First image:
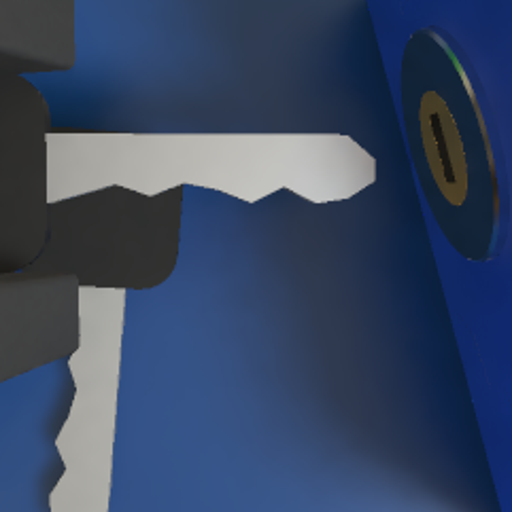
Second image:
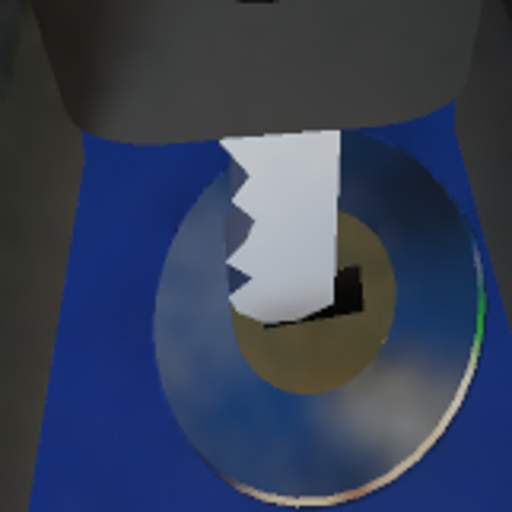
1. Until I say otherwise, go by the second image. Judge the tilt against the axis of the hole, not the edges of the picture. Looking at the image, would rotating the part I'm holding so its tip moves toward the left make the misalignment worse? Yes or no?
Yes

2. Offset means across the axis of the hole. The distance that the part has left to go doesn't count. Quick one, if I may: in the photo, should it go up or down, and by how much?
Up, 2.9 mm
